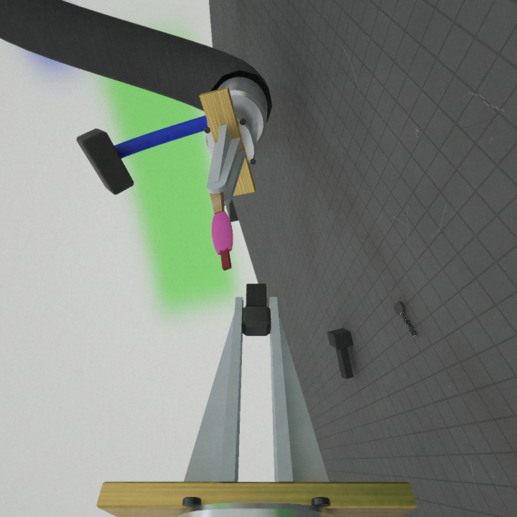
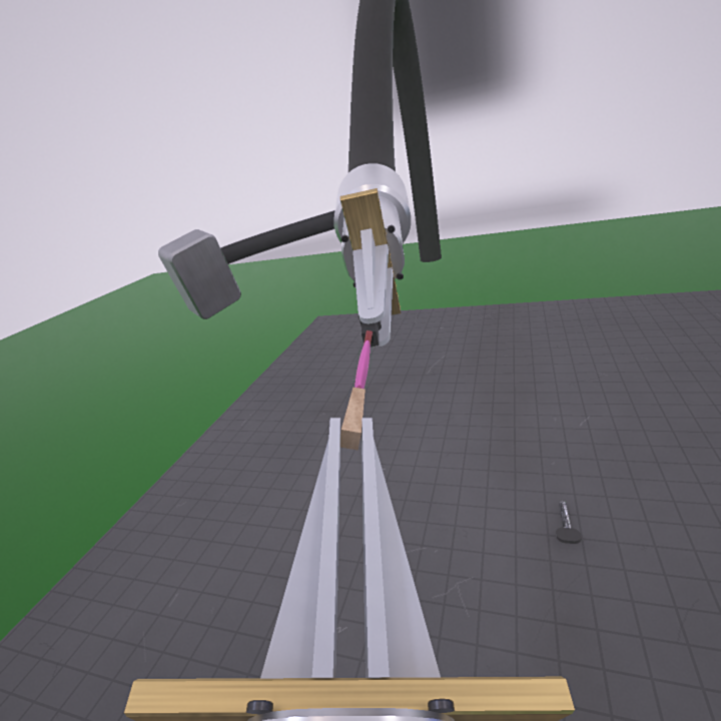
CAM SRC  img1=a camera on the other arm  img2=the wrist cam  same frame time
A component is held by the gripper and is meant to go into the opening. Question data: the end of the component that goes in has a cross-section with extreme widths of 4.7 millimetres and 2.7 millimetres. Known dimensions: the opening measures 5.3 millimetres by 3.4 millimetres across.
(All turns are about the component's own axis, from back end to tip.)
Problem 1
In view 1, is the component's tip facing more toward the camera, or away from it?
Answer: toward
